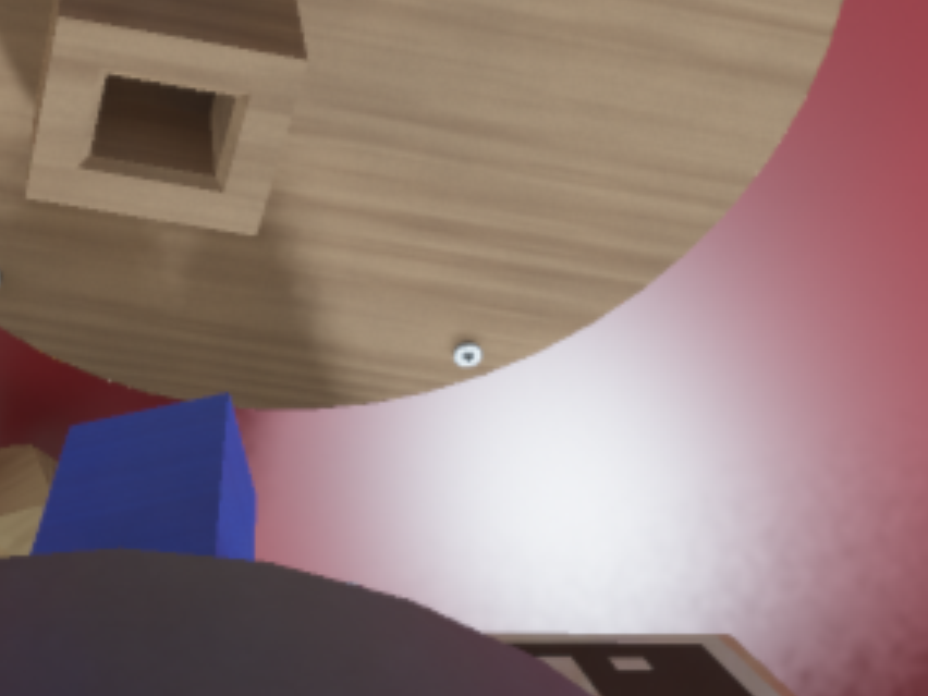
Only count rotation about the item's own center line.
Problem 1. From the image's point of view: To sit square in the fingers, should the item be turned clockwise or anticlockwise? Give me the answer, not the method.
Clockwise

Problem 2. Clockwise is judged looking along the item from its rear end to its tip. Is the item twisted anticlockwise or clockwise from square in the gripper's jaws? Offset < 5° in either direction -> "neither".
Anticlockwise
